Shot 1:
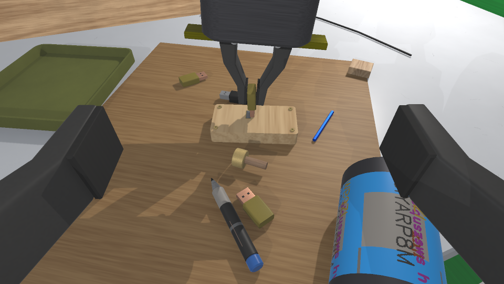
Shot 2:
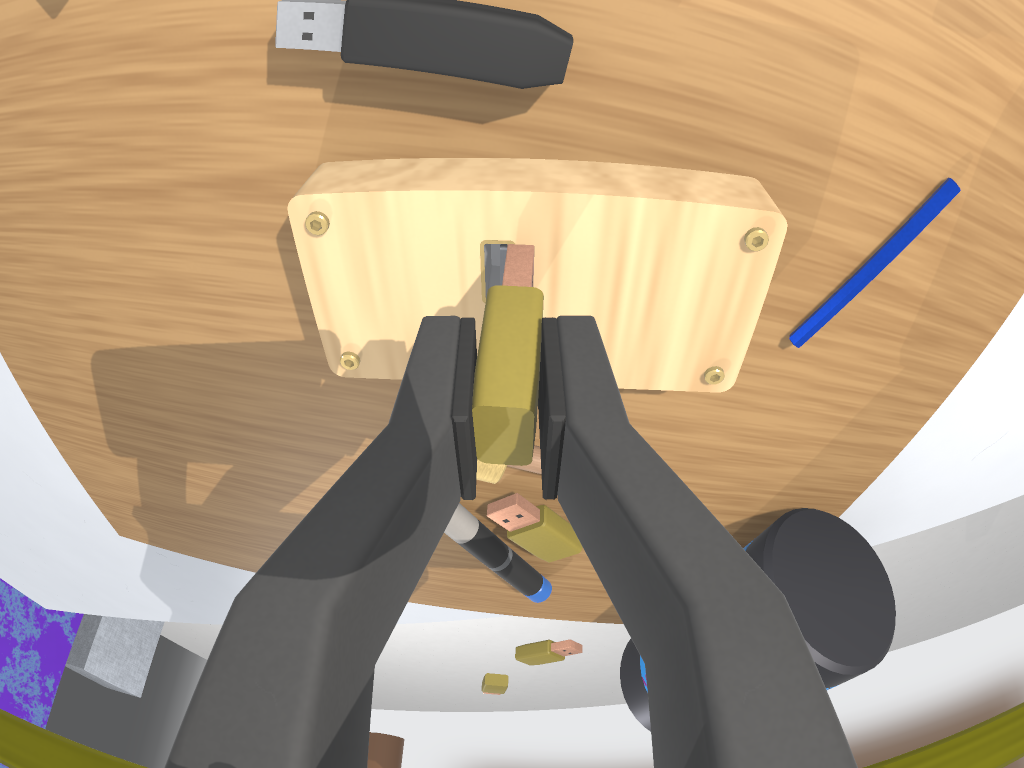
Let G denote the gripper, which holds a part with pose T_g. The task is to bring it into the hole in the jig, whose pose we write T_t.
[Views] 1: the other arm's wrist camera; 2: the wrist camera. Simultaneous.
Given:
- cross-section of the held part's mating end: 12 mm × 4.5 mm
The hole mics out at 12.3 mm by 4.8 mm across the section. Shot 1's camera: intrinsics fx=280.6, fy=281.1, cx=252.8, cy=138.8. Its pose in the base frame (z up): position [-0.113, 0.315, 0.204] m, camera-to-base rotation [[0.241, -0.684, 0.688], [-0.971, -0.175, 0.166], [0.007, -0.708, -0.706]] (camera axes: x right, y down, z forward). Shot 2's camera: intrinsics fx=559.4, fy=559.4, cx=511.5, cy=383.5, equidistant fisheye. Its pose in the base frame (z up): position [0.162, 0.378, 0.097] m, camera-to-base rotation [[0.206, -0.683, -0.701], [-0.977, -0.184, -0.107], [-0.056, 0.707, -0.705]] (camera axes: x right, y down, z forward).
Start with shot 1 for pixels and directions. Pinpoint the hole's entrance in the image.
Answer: [248, 114]
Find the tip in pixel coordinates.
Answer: [252, 113]
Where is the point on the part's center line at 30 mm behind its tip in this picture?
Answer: [251, 91]
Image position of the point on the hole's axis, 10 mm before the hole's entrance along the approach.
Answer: [248, 107]
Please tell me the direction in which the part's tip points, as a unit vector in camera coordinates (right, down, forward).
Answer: [0.02, 0.61, 0.80]
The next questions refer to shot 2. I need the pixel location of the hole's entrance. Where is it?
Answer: [498, 273]
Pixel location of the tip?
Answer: [520, 270]
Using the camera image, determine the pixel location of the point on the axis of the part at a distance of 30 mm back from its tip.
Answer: [506, 414]
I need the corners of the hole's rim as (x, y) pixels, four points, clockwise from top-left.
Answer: [484, 243], [512, 244], [511, 301], [485, 300]
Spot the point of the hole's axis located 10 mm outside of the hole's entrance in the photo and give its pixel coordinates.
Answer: [493, 307]
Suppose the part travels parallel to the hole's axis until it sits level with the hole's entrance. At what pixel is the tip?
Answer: [521, 267]
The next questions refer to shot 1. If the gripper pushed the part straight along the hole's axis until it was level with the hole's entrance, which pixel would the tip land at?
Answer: [252, 113]
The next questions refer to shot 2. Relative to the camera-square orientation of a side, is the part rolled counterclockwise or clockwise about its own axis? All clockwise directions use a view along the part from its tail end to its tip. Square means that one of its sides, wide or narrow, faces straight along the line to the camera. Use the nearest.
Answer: counterclockwise
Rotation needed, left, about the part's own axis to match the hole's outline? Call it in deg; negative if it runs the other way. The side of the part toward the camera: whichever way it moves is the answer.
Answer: 0
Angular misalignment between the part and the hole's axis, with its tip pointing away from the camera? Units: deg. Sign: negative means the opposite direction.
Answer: -8
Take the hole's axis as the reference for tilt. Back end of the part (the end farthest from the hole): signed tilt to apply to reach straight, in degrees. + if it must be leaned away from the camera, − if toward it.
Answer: -8°
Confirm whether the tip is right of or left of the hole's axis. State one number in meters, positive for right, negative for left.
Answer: 0.0039
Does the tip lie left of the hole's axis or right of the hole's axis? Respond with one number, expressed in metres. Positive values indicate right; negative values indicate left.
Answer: 0.0039
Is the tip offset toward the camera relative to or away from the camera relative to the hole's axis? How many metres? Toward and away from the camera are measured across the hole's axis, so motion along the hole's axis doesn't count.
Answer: toward, 0.0018 m
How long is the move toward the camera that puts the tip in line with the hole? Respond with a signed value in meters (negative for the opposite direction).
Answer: -0.0018
